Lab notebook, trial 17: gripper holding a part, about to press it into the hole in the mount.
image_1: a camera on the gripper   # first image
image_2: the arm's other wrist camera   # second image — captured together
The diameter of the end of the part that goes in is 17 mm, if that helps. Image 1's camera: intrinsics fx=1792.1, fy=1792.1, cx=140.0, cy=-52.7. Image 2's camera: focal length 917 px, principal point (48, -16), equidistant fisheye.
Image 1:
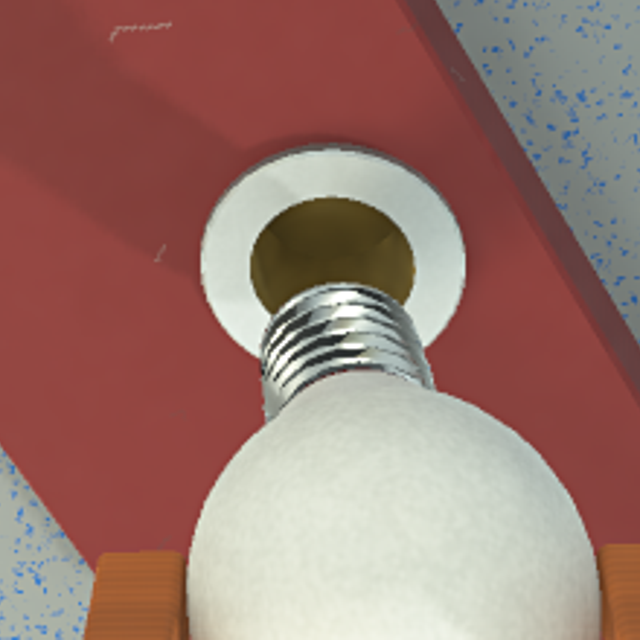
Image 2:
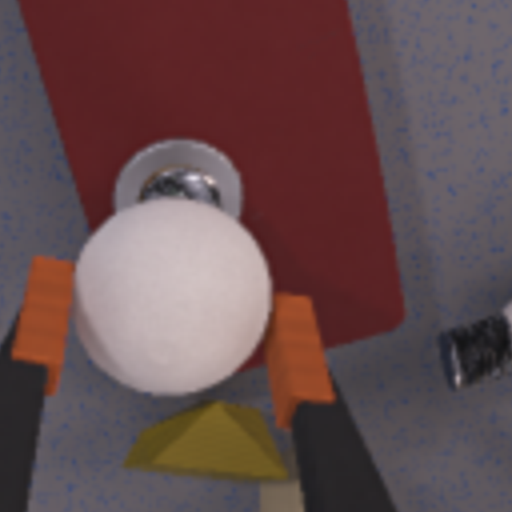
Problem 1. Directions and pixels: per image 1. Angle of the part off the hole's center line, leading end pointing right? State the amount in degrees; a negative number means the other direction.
-6

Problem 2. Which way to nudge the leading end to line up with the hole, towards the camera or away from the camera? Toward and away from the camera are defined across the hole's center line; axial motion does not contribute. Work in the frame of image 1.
Towards

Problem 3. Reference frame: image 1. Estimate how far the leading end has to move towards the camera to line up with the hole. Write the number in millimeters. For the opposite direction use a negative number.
4.0

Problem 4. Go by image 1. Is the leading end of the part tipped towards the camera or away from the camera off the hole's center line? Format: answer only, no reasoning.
Away

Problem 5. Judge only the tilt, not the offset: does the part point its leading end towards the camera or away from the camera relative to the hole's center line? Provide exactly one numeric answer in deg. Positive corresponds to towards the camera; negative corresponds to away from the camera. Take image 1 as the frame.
-2
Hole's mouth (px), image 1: (332, 269)
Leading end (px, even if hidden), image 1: (339, 350)
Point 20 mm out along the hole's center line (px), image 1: (334, 379)
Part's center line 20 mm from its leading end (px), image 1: (363, 468)
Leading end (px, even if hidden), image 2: (182, 203)
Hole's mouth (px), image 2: (178, 202)
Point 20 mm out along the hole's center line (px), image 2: (183, 244)
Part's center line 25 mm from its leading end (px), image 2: (175, 261)
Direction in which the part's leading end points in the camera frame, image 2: [0.19, -0.20, 0.96]
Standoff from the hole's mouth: 9.2 mm
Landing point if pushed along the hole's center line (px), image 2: (180, 185)
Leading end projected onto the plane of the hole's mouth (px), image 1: (337, 301)
